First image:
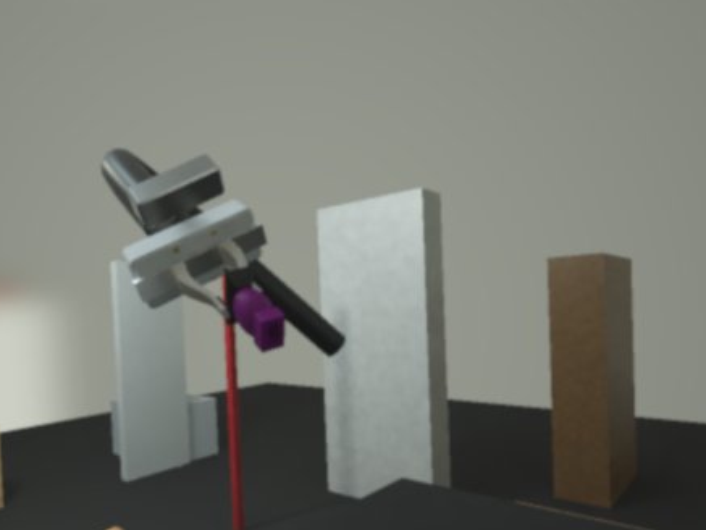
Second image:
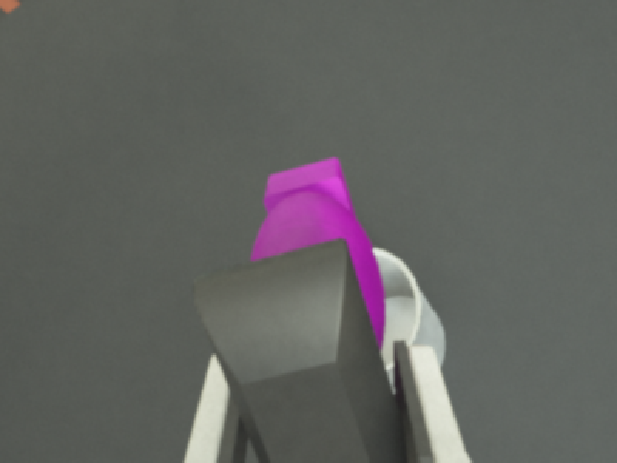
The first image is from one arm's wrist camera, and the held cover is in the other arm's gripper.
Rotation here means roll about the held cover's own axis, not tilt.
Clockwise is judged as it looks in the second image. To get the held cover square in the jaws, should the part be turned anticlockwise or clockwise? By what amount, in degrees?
14.2° clockwise
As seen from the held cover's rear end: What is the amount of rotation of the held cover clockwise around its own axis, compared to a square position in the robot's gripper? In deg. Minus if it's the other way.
-14.2
